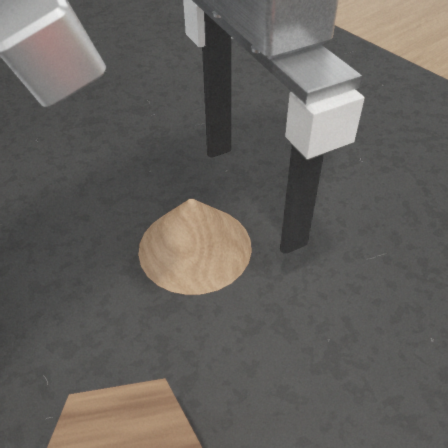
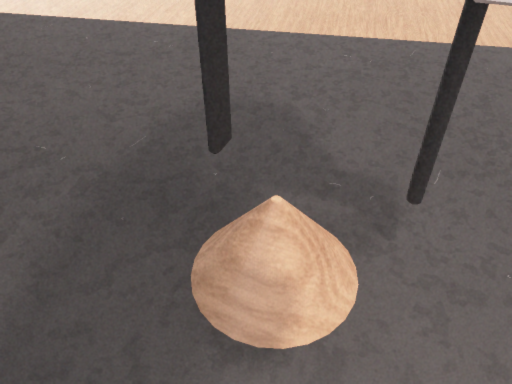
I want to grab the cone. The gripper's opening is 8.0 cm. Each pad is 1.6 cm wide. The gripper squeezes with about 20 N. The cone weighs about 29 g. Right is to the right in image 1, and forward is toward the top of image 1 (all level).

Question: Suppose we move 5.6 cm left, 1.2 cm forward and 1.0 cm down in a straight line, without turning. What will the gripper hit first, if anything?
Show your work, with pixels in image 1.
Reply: Path of the gripper's tip: [253, 196] to [159, 195]
Height above the table: 2.6 cm to 1.6 cm
After 4.0 cm, a finger hits the cone at [208, 242].
Answer: The cone
